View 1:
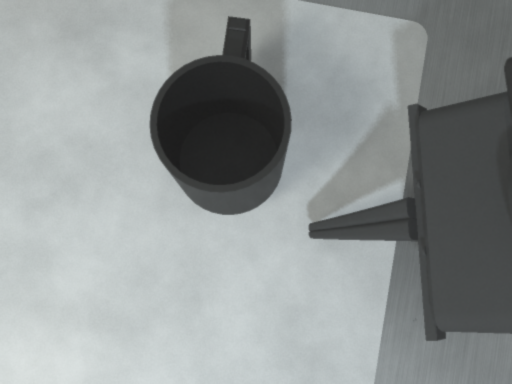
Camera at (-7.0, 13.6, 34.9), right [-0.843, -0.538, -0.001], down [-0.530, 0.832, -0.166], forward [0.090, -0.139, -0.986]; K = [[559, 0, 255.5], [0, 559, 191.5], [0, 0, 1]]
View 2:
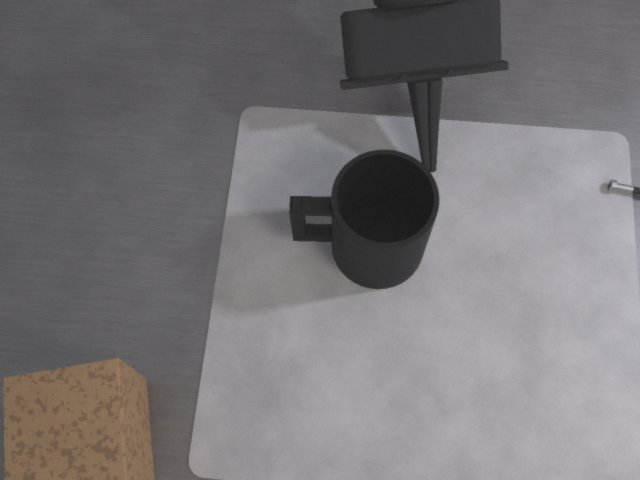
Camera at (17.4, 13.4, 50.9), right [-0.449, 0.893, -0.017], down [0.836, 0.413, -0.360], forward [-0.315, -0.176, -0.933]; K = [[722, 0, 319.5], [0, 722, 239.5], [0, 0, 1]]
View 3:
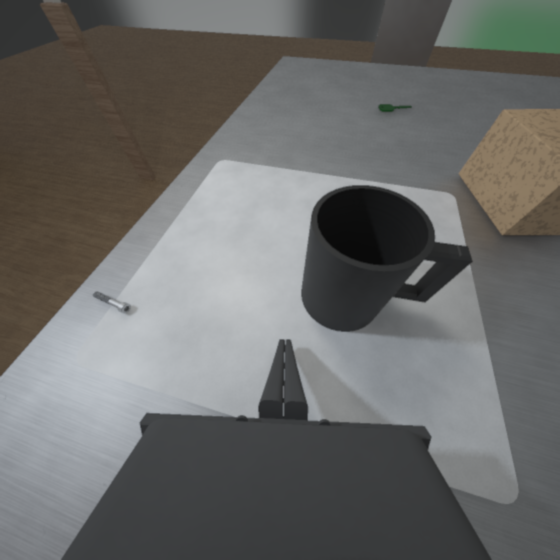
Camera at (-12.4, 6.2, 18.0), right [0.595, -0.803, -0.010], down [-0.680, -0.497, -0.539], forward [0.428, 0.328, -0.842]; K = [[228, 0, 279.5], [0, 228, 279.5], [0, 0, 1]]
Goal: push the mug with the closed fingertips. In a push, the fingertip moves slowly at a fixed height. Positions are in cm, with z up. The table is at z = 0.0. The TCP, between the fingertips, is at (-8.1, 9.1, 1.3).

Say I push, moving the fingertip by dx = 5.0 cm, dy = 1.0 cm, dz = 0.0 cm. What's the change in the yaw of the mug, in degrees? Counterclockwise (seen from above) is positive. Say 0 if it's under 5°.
-17
